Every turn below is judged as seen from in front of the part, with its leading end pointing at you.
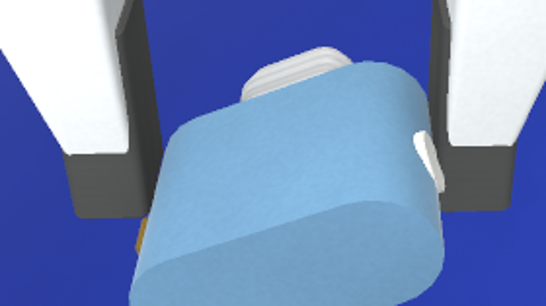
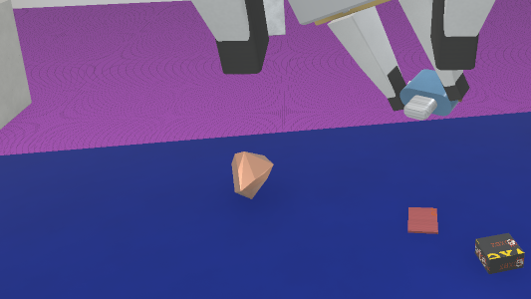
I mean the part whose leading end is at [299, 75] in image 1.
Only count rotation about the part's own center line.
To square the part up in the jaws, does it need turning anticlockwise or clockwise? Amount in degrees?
Anticlockwise, 22°
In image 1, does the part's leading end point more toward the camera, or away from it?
Away
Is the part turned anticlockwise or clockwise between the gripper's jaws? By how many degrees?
Clockwise, 22°
